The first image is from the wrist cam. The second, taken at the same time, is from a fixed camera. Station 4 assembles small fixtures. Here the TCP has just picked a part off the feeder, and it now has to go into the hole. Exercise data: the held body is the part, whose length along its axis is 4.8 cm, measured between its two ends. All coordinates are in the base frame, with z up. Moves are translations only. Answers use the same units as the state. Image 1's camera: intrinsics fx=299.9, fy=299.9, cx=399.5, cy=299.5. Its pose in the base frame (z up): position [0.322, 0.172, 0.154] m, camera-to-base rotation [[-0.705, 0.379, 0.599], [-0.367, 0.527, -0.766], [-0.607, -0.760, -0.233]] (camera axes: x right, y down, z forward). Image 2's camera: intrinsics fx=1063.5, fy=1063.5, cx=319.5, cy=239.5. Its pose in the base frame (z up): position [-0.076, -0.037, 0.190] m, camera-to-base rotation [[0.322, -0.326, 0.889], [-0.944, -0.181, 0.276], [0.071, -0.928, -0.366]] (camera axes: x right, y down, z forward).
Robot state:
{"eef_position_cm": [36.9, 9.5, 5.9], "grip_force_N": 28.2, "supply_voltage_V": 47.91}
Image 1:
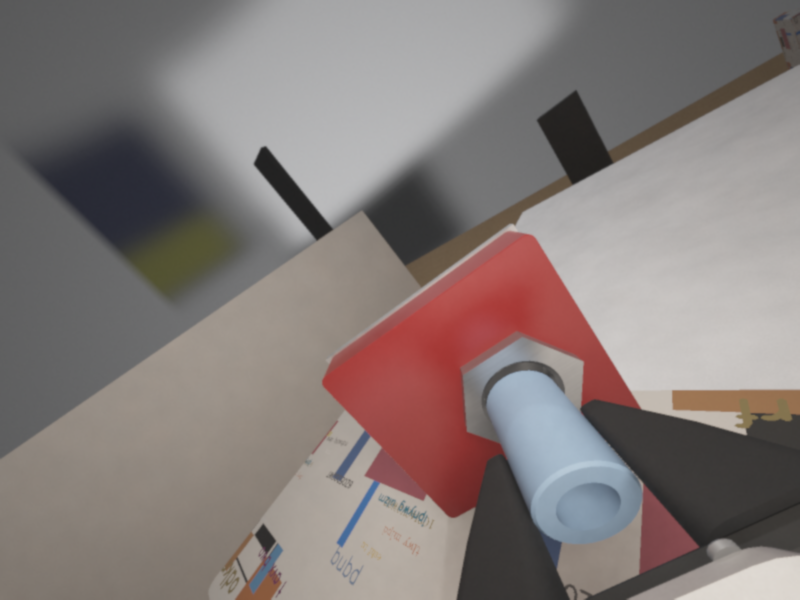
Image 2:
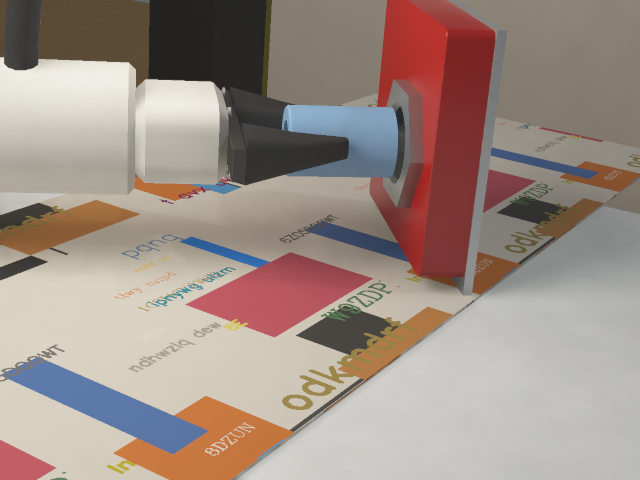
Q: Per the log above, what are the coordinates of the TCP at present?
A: [36.9, 9.5, 5.9]
